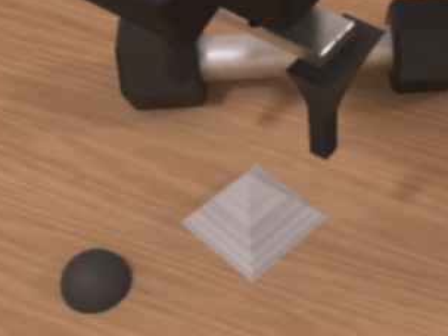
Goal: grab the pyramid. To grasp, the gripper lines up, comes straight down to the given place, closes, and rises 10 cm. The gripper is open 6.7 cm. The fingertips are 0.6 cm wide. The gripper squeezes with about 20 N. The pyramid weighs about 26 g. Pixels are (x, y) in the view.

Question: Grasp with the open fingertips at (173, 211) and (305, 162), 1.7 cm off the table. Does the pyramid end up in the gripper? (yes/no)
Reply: no
